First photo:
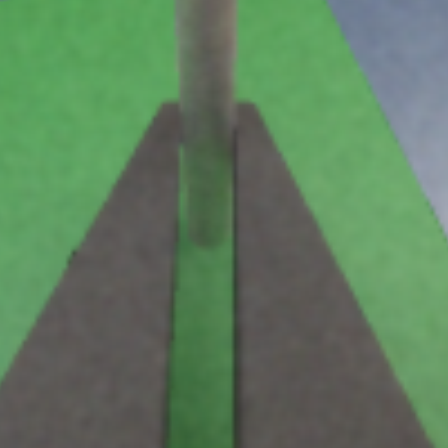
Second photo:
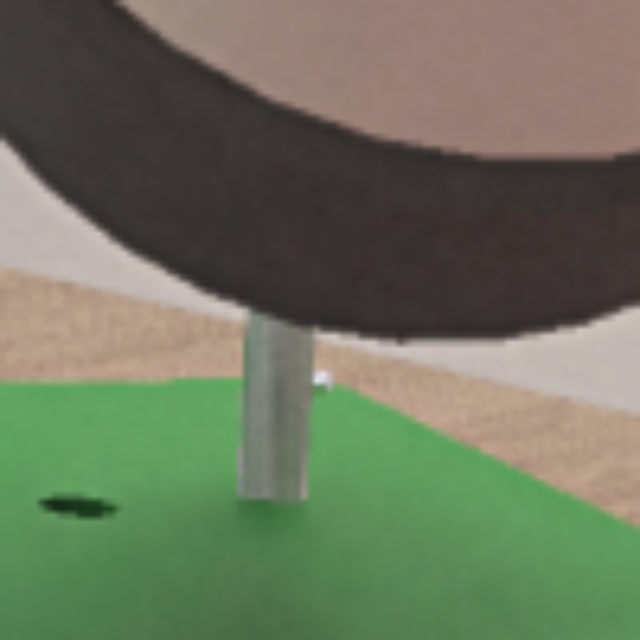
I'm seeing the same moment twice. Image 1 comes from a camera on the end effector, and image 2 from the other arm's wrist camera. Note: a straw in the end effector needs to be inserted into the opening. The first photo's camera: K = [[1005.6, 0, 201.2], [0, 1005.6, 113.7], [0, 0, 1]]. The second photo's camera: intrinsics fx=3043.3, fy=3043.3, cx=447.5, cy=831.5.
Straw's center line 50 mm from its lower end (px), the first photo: (206, 55)
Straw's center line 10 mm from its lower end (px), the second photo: (277, 391)
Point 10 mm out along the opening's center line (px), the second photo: (86, 400)
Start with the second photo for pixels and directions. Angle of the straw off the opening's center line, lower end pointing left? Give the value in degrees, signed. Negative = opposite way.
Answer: -1
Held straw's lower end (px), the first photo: (209, 229)
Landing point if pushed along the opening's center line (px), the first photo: (209, 230)
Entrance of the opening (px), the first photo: (90, 266)
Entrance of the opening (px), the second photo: (79, 506)
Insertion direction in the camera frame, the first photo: [0.00, 0.39, 0.92]
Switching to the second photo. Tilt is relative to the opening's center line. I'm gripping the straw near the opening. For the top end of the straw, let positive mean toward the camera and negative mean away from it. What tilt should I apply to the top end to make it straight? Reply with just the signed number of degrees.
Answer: 7
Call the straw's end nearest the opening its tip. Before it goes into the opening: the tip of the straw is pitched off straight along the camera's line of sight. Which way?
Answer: Toward the lens
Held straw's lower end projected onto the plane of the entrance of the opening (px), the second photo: (270, 504)
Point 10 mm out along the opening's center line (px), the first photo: (83, 249)
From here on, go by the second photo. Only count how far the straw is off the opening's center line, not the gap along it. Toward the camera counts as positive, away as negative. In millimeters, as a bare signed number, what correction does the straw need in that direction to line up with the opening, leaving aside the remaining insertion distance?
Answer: 7.3
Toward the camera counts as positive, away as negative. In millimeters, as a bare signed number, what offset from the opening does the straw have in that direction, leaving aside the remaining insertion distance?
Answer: -7.3
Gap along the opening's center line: 0.8 mm
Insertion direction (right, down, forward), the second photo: [-0.11, 0.93, 0.34]
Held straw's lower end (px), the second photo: (271, 496)
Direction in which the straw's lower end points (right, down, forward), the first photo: [0.01, 0.49, 0.87]
